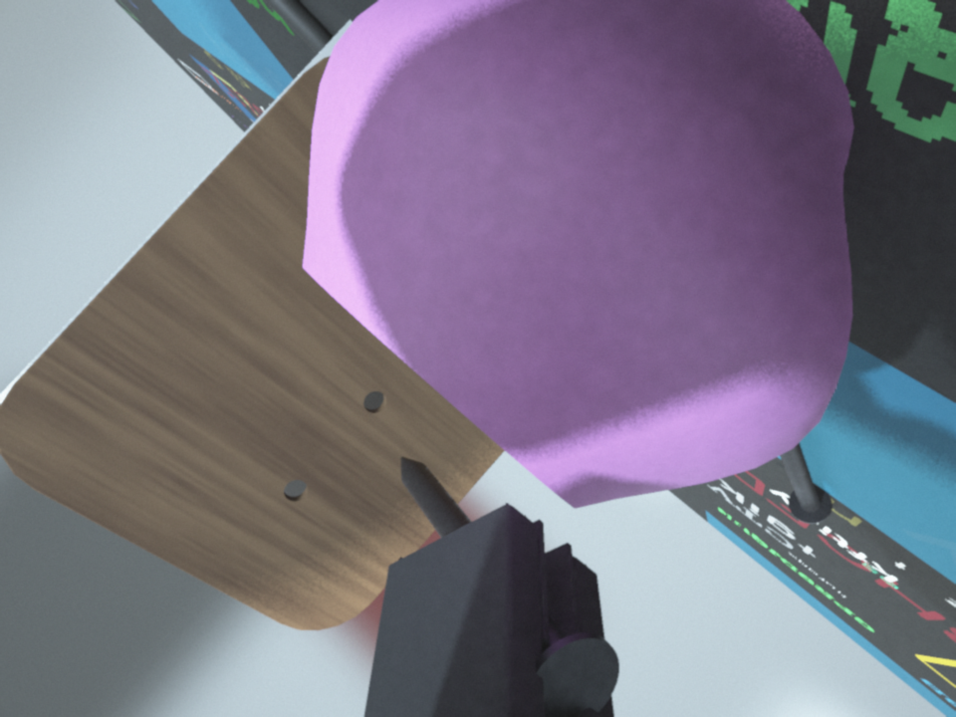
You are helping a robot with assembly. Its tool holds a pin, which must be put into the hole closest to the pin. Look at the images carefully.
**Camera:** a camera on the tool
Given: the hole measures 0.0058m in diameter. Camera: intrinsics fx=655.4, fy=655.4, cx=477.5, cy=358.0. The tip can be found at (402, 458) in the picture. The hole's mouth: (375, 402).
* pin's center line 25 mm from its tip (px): (447, 517)
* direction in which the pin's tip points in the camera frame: [-0.39, -0.25, 0.89]
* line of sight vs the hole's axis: 23°
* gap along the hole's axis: 37.3 mm
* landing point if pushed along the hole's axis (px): (362, 397)
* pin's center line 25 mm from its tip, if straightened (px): (443, 520)
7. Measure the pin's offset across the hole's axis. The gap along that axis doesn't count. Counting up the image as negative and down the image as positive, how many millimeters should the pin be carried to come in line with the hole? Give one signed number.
+1.5 mm
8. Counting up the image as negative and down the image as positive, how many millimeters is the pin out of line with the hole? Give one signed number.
-1.5 mm
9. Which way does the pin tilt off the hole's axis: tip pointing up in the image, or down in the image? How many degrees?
1° down
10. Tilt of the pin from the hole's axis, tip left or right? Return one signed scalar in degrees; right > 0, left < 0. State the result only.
-2
